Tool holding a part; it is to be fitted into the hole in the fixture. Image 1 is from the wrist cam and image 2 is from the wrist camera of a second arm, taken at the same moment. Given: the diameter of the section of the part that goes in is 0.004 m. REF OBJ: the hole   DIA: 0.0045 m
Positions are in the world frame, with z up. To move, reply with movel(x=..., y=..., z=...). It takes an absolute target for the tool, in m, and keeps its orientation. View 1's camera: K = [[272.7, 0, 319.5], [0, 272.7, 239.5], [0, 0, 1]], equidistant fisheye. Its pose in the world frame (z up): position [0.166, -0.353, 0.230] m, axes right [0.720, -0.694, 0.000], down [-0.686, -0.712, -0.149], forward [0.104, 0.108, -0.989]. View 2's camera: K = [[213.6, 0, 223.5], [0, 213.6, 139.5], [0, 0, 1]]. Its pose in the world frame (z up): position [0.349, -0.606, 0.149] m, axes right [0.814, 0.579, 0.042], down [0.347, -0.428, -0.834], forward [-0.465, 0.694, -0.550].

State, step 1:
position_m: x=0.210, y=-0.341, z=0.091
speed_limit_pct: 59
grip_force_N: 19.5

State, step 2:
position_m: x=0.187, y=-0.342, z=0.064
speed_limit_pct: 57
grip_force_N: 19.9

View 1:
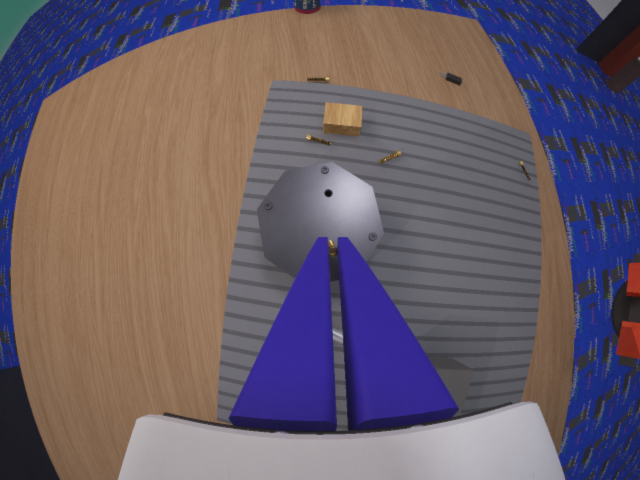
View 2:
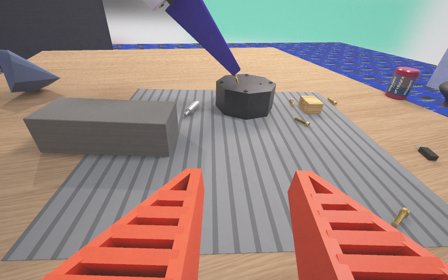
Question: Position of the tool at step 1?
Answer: x=0.210, y=-0.341, z=0.091
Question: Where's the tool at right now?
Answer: x=0.187, y=-0.342, z=0.064
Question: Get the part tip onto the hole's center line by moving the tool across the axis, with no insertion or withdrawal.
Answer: movel(x=0.211, y=-0.315, z=0.064)
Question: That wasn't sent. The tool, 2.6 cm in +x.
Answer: movel(x=0.213, y=-0.342, z=0.064)
